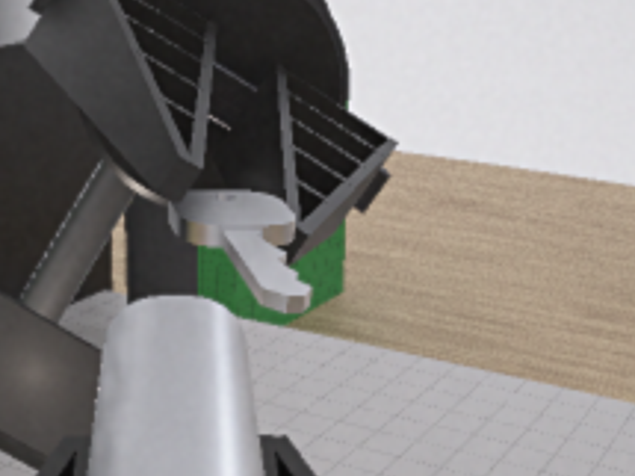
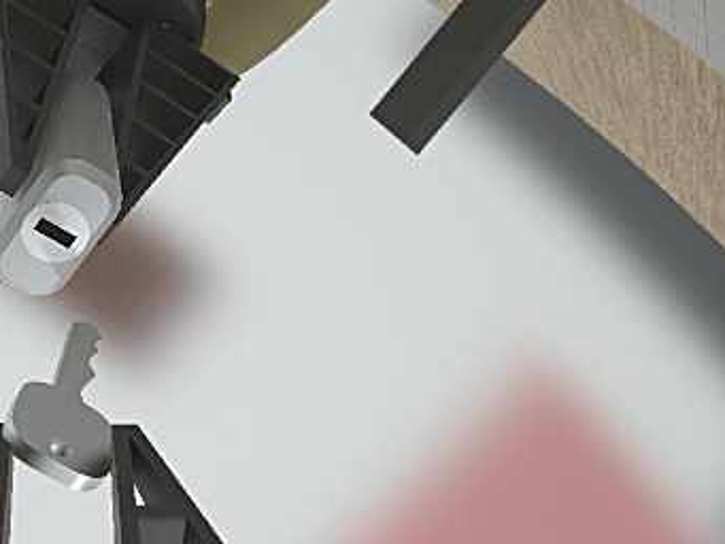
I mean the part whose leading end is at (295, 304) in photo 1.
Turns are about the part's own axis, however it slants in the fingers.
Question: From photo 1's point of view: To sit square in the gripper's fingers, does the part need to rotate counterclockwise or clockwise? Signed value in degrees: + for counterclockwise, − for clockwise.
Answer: -29

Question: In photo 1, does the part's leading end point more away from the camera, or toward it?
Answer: Toward
